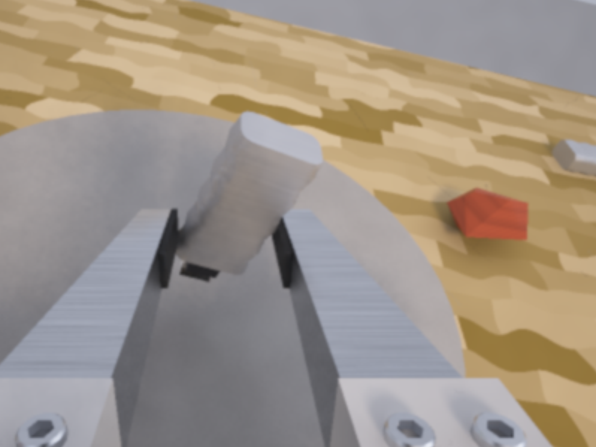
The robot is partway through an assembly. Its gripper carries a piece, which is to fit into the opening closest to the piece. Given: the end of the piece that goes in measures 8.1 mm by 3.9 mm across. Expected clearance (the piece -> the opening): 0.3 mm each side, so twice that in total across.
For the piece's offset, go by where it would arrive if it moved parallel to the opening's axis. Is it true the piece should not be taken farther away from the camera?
No
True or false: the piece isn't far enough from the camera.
True
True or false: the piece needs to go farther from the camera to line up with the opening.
True
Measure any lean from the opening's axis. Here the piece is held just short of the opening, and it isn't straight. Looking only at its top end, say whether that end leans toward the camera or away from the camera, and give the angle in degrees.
Toward the camera, 1.7°
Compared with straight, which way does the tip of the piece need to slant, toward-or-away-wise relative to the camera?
Toward the camera
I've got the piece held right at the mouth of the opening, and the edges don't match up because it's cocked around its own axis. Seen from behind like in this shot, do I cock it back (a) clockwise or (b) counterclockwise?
a
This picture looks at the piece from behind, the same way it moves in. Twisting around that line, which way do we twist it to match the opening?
Clockwise.
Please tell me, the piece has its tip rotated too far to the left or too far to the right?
Too far to the left.
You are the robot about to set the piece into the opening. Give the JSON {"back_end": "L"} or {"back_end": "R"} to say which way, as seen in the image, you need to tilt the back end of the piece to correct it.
{"back_end": "L"}
